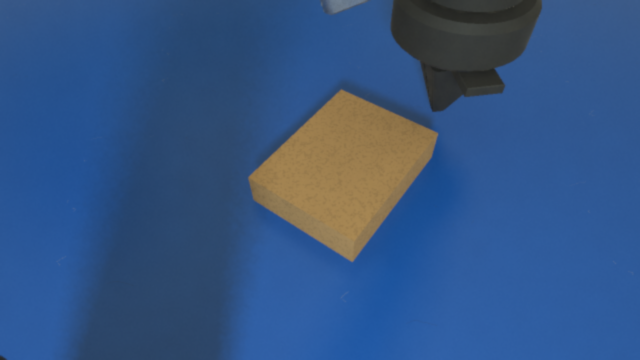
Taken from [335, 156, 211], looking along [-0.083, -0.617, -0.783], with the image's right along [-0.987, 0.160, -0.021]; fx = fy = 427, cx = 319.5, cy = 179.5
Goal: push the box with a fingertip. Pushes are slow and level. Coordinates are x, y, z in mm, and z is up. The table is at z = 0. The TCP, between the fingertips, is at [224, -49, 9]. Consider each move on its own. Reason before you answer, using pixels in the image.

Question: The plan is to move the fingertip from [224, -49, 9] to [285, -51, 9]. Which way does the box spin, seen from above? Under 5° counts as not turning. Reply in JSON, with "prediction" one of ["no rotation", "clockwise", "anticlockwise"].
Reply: Center of mass: [346, 166]
Path: [436, 109] to [350, 119]
Looking along the push, its line passes 42 mm right of the center of mass.
Pushing on the right turns it counterclockwise.
Answer: {"prediction": "anticlockwise"}

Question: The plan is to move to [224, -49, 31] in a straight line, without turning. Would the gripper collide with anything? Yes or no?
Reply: Path of the gripper's tip: [436, 109] to [443, 84]
Height above the table: 9 mm to 31 mm
Nothing is in the way.
Answer: No

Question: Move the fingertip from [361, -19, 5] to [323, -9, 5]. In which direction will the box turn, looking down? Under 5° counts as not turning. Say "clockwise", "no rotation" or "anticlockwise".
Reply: Center of mass: [346, 166]
Path: [240, 174] to [303, 178]
Looking along the push, its line passes 7 mm right of the center of mass.
Pushing on the right turns it counterclockwise.
Answer: anticlockwise
